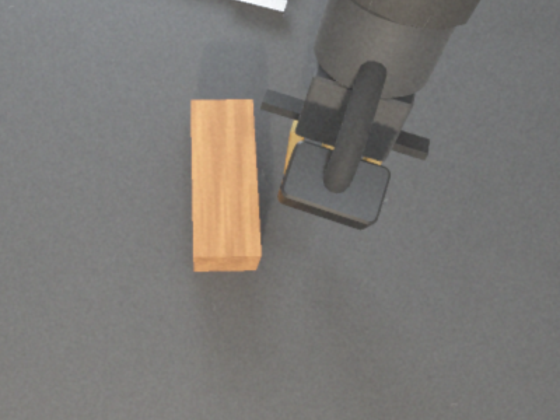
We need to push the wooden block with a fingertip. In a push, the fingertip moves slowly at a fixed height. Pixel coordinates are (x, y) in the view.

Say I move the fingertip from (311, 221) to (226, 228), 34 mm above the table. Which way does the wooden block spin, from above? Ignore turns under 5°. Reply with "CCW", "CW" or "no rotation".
CW
